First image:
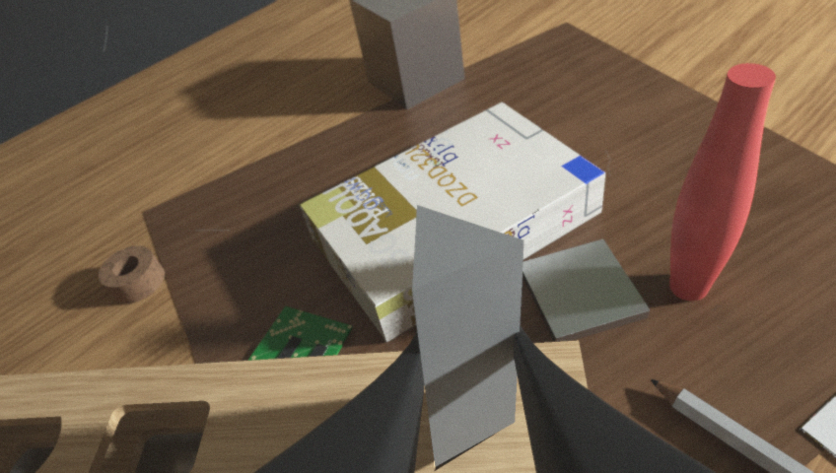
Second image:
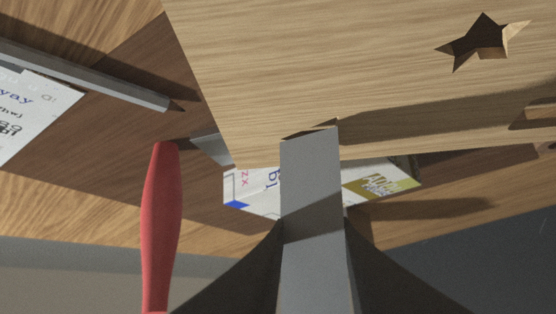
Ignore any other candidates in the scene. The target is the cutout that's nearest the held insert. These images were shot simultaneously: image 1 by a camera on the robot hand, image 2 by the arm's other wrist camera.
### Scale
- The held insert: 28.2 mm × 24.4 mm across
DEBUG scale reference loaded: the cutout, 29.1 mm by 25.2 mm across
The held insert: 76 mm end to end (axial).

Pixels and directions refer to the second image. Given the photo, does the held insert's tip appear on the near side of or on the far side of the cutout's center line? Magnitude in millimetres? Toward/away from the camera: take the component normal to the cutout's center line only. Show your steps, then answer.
The second image: tip at [316, 140], cutout at [317, 135]
The first image: tip at [461, 423], cutout at [460, 424]
Let g be the gap along the axis, d the offset away from the second image's camera, and s the offset to the right in the second image
s ≈ -0.7 mm
In the second image it looks 2.2 mm out along the axis: 0.88 g + 0.48 d = 2.2
In the first image it looks 0.4 mm out along the axis: 0.44 g + 0.89 d + 0.1 s = 0.4
Solving: g = 3.0 mm, d = -1.0 mm
Answer: near side, 1.0 mm

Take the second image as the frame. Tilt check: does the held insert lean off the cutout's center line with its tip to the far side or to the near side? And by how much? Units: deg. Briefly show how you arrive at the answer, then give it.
If it were straight, the held insert would be seen about 62° from end-on
It's seen about 67° from end-on
Its rear end leans 67 - 62 = 5° to the far side, so its tip points to the near side
Answer: near side, 5°

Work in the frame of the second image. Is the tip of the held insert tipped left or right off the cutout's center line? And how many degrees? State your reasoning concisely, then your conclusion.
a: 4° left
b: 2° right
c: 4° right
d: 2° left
Tip at [316, 140]
50 mm back along its center line: [322, 258]
If it were straight, that would be at [330, 256]
The difference has a component of 8.7 px left
At about 2.61 px/mm, that's 8.7 / 2.61 = 3.3 mm
Its rear end leans asin(3.3 / 50) = 4° that way, so its tip points right
Answer: c
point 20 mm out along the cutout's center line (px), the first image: [453, 393]
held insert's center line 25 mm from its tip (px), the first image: [459, 376]
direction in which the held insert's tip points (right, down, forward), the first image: [0.08, 0.74, 0.67]
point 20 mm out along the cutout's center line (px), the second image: [322, 177]
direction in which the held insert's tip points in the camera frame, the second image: [-0.01, -0.93, 0.36]
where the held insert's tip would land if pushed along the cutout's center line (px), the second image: [316, 134]
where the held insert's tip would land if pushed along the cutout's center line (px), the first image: [462, 427]
